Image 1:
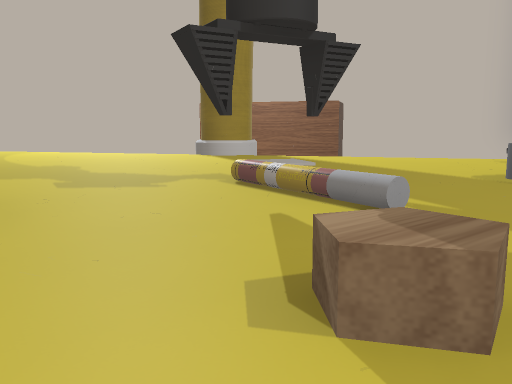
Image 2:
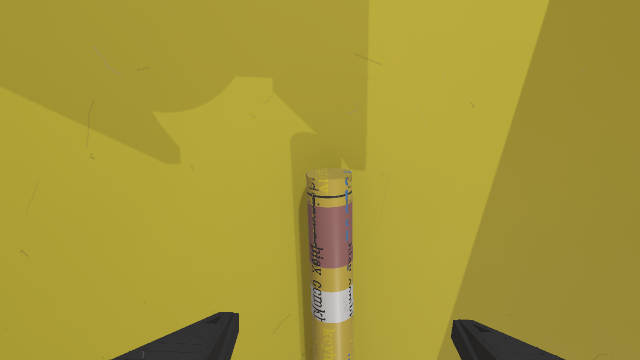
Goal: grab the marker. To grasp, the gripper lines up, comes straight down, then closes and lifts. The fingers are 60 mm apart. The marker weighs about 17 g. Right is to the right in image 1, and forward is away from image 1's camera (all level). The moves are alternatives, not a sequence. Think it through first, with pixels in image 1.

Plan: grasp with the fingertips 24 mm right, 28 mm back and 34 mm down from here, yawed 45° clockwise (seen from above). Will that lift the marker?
Open fingertips: [264, 170] and [364, 173]
Their height above the table: 12 mm
Way in: clear.
The fingers overlap it by 4 mm from their tips.
They meet a corner or a slope.
That's too steep for friction to hold.
Answer: No

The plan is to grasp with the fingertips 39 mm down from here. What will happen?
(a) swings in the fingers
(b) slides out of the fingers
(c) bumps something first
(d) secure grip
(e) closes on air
Open fingertips: [230, 178] and [308, 173]
Their height above the table: 7 mm
Way in: clear.
The fingers overlap it by 9 mm from their tips.
Width at the pads: 15 mm
Once gripped, the pads press on it head-on.
Weight: about 17 g
Center of mass: [302, 179], 36 mm horizontally from the middle of where it's gripped
The pads can hold that.
Answer: d

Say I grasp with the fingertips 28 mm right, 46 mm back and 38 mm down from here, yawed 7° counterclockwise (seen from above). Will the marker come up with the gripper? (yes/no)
Open fingertips: [283, 187] and [360, 179]
Their height above the table: 7 mm
Way in: clear.
The fingers overlap it by 9 mm from their tips.
Width at the pads: 15 mm
Once gripped, the pads press on it head-on.
Weight: about 17 g
Center of mass: [302, 179], 18 mm horizontally from the middle of where it's gripped
The pads can hold that.
Answer: yes

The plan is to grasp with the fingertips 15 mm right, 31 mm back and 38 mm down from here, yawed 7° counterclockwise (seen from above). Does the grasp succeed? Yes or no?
Open fingertips: [257, 183] and [334, 176]
Their height above the table: 8 mm
Way in: clear.
The fingers overlap it by 8 mm from their tips.
Width at the pads: 15 mm
Once gripped, the pads press on it head-on.
Weight: about 17 g
Center of mass: [302, 179], 2 mm horizontally from the middle of where it's gripped
The pads can hold that.
Answer: Yes

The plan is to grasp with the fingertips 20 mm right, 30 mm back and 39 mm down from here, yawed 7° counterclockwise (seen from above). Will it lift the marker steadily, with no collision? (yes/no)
Open fingertips: [266, 185] and [341, 177]
Their height above the table: 7 mm
Way in: clear.
The fingers overlap it by 9 mm from their tips.
Width at the pads: 16 mm
Once gripped, the pads press on it head-on.
Weight: about 17 g
Center of mass: [302, 179], 0 mm horizontally from the middle of where it's gripped
The pads can hold that.
Answer: yes

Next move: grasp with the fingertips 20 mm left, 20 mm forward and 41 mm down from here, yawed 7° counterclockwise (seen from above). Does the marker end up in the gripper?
Open fingertips: [205, 178] and [275, 172]
Their height above the table: 5 mm
Way in: clear.
The fingers overlap it by 11 mm from their tips.
Width at the pads: 15 mm
Once gripped, the pads press on it head-on.
Weight: about 17 g
Center of mass: [302, 179], 64 mm horizontally from the middle of where it's gripped
The pads can hold that.
Answer: Yes
